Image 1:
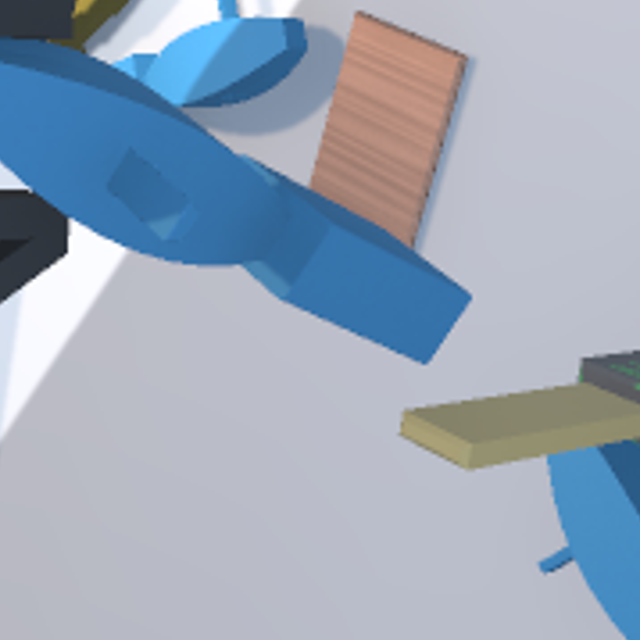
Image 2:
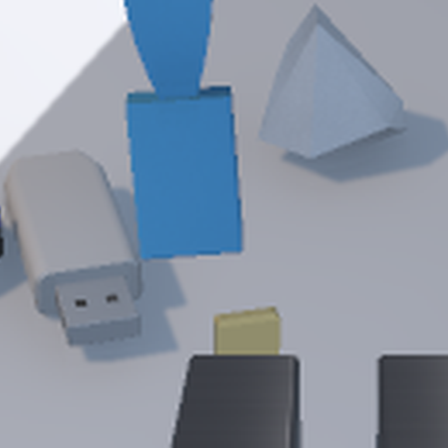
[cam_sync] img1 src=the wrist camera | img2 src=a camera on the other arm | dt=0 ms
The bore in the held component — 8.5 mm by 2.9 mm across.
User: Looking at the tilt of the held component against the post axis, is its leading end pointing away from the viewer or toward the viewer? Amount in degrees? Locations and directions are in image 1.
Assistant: 9° away
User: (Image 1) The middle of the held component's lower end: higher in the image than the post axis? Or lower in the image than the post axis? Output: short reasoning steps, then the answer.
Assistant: Leading end at (403, 294), post at (429, 440)
Gap along the axis ≈ 1.8 mm
Pushed straight on, it lands at (417, 293)
Its miss has a component of 147.5 px toward the top of the picture
Scale that way ≈ 11.35 px/mm
Offset = 147.5 / 11.35 = 13.0 mm
Answer: Higher
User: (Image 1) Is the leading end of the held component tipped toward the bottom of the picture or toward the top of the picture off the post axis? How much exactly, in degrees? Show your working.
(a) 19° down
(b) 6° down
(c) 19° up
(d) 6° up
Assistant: Leading end at (403, 294)
30 mm back along its center line: (180, 184)
If it were straight, that would be at (142, 317)
The difference has a component of 124.1 px toward the top of the picture
At about 12.8 px/mm, that's 124.1 / 12.8 = 9.7 mm
Its rear end leans asin(9.7 / 30) = 19° that way, so its leading end points toward the bottom of the picture
Answer: a
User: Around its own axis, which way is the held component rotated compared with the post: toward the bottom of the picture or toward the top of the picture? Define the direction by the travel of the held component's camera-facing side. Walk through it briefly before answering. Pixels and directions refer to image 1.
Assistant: Across its leading end, its midline runs from (380, 328) to (426, 260)
Matched to the post, that would run from (387, 332) to (420, 256)
So it's rolled about 13° toward the bottom of the picture
Answer: Down
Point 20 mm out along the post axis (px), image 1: (265, 468)
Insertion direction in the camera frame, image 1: [0.81, 0.02, 0.58]
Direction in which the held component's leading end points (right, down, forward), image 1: [0.72, 0.37, 0.59]
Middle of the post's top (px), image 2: (246, 313)
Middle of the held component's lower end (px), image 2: (192, 248)
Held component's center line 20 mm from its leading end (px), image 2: (178, 95)
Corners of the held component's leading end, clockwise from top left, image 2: (143, 244), (243, 237), (243, 253), (140, 260)
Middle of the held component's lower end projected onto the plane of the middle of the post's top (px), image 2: (193, 260)
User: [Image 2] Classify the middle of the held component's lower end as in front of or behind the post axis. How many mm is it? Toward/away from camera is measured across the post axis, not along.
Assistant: 11.2 mm behind
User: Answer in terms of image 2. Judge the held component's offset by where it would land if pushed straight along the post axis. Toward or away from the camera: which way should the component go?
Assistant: Toward the camera
